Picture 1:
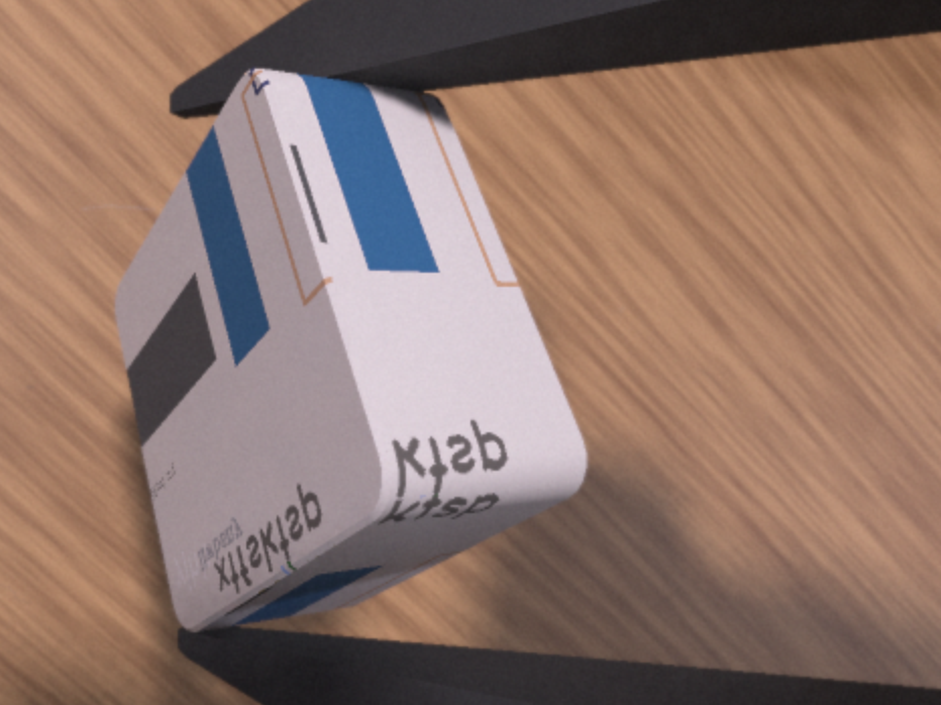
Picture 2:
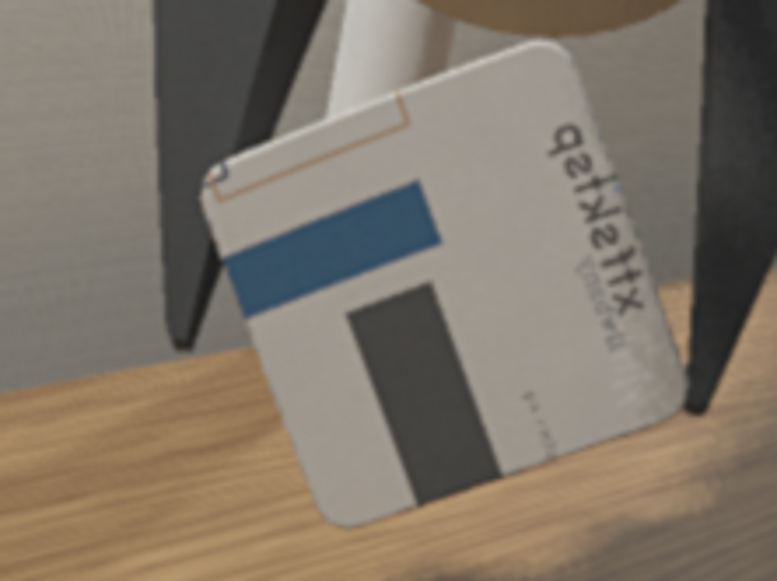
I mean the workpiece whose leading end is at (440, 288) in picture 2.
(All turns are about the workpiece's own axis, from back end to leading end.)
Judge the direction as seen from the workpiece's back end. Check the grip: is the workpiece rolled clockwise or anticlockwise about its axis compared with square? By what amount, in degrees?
Clockwise, 27°
